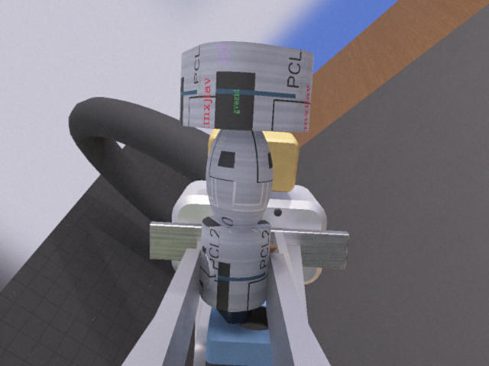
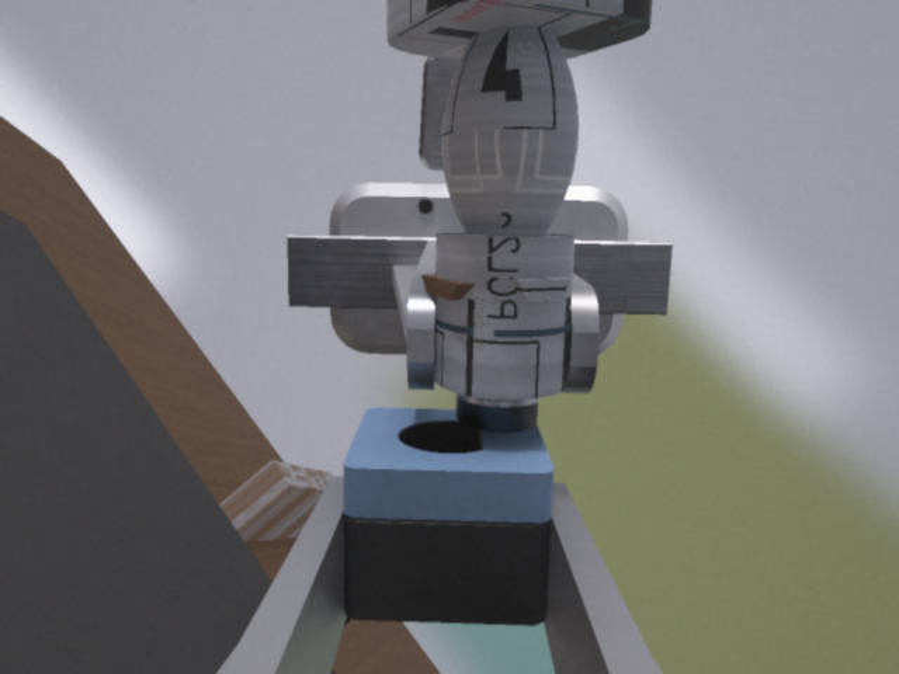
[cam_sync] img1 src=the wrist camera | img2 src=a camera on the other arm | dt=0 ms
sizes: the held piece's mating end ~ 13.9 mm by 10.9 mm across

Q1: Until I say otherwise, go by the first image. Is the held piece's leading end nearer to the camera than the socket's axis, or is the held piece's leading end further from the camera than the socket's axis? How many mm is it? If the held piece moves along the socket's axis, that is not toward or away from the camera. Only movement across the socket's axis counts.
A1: Nearer, 3 mm
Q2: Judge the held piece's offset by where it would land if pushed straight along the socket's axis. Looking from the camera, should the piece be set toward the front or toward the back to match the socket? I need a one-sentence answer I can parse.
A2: It should be set toward the back.
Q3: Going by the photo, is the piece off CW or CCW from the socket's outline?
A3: It's off 26° CCW.
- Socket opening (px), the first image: (255, 316)
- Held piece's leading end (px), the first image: (231, 312)
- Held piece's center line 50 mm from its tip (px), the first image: (239, 159)
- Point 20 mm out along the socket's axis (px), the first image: (259, 259)
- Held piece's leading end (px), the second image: (497, 419)
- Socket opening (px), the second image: (448, 435)
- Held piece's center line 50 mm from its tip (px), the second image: (509, 102)
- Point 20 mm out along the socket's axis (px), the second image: (451, 313)
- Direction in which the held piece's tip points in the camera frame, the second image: [-0.02, 0.98, 0.18]
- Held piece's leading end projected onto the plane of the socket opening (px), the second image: (497, 432)
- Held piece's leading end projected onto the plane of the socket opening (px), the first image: (231, 319)
